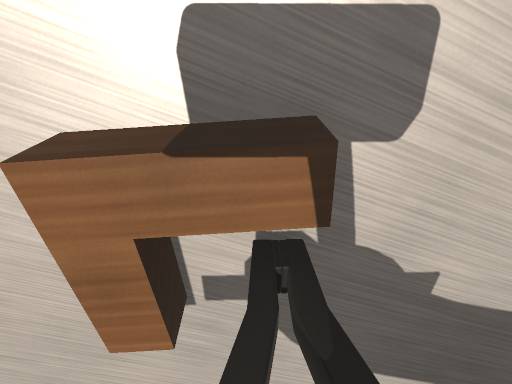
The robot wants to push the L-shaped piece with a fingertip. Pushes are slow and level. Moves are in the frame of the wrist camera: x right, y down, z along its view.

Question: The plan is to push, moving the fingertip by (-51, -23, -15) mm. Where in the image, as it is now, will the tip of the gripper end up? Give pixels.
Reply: (128, 192)

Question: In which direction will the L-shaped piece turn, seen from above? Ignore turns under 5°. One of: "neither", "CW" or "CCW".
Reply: neither

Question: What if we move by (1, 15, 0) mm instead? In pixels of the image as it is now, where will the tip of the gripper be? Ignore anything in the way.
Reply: (279, 291)

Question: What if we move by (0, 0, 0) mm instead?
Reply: (277, 252)

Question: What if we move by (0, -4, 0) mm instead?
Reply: (277, 242)
